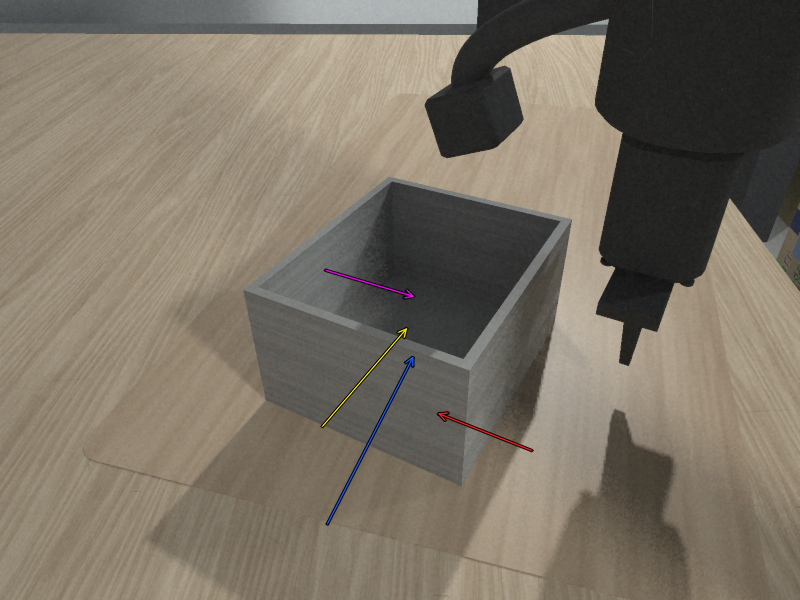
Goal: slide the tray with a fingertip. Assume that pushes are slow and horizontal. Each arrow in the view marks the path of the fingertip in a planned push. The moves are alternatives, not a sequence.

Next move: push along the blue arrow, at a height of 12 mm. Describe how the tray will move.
It slides along with almost no turn.

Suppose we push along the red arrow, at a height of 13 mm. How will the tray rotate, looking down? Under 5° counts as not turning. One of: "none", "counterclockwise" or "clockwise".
clockwise

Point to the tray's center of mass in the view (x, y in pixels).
[420, 320]
